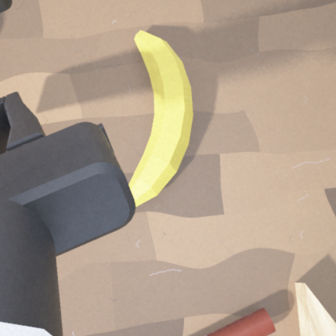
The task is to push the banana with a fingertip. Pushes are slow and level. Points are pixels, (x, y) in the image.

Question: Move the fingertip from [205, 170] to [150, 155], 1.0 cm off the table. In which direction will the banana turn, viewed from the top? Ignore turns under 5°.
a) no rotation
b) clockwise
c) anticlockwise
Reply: b
